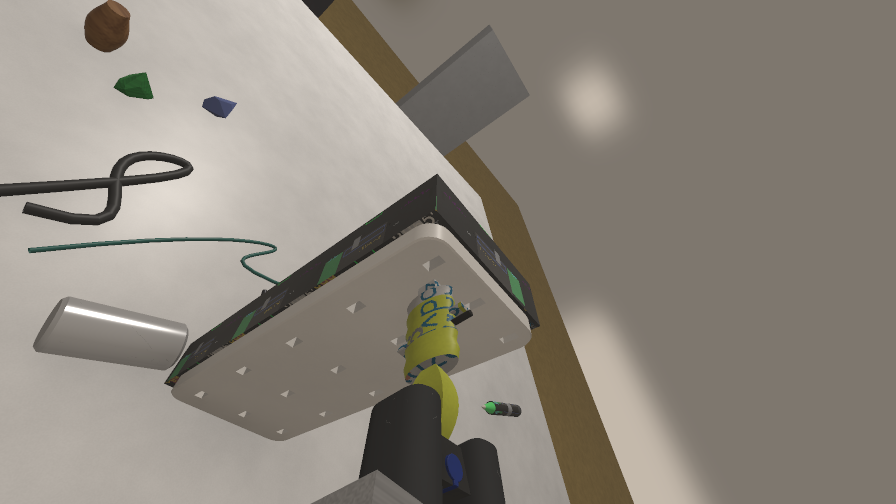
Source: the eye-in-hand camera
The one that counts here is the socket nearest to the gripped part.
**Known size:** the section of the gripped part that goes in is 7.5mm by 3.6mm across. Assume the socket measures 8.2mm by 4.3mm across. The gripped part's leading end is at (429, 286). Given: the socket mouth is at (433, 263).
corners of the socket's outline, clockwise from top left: (422, 264), (439, 255), (445, 262), (429, 271)
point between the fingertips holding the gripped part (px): (436, 428)
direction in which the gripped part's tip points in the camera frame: [-0.03, -0.55, 0.83]
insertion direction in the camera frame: [0.02, -0.63, 0.78]
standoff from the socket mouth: 11.4 mm
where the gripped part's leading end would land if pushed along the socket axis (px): (430, 265)
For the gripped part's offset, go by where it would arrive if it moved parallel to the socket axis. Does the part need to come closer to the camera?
Yes.
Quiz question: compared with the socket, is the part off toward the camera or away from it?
Away from it
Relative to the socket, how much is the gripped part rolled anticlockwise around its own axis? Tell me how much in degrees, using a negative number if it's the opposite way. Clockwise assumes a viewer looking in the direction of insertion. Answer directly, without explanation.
1
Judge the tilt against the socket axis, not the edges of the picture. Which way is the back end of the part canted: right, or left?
It's canted right.
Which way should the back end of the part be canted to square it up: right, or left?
It should be canted left.
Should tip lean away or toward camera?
toward
